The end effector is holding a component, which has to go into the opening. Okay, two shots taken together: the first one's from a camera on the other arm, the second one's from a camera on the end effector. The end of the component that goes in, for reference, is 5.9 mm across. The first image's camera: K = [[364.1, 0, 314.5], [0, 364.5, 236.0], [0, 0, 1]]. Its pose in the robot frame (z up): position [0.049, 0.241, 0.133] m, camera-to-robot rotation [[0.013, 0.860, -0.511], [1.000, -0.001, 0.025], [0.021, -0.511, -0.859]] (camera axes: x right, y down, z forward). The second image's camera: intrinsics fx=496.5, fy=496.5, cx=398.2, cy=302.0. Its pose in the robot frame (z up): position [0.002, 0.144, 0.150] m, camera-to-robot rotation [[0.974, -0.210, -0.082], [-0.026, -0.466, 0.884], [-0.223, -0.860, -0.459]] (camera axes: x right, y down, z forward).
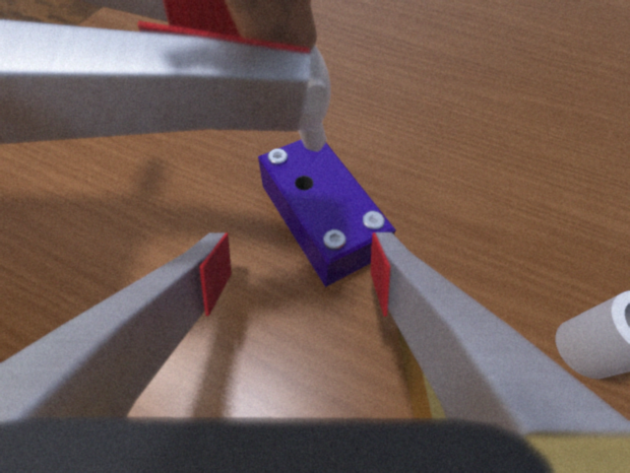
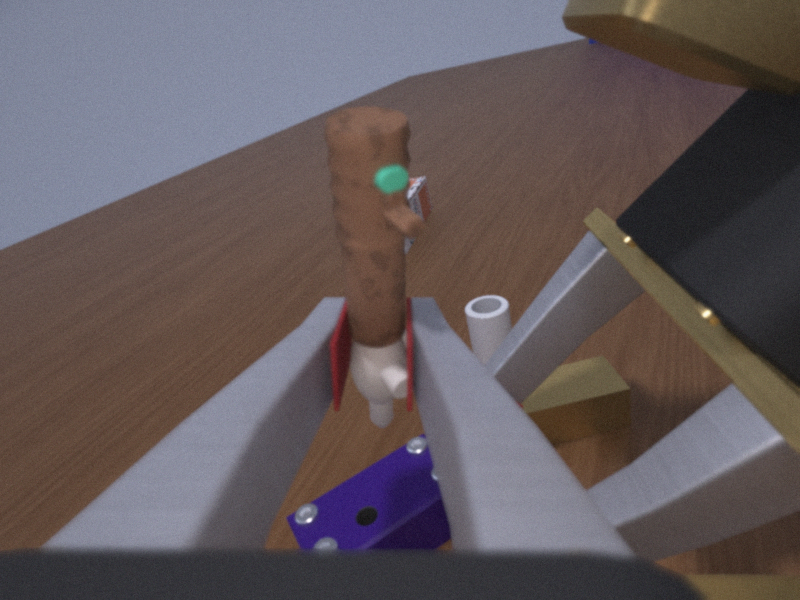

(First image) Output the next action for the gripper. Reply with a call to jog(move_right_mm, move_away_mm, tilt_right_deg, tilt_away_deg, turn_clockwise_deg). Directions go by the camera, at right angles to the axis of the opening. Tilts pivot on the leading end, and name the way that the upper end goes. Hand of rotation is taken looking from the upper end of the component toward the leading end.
jog(-3.7, 11.5, 12, 12, 0)
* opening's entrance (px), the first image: [304, 182]
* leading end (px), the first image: [317, 147]
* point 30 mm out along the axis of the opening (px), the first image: [303, 112]
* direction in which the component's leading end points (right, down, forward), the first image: [0.18, 0.31, 0.93]
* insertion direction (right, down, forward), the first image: [-0.02, 0.51, 0.86]
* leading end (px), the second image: [382, 424]
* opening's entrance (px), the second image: [366, 515]
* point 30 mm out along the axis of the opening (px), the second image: [337, 438]
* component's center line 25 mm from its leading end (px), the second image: [378, 357]
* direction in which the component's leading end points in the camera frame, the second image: [0.01, 0.77, 0.64]
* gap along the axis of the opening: 28.7 mm
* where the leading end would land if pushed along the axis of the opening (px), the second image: [405, 498]
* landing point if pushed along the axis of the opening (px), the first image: [314, 210]
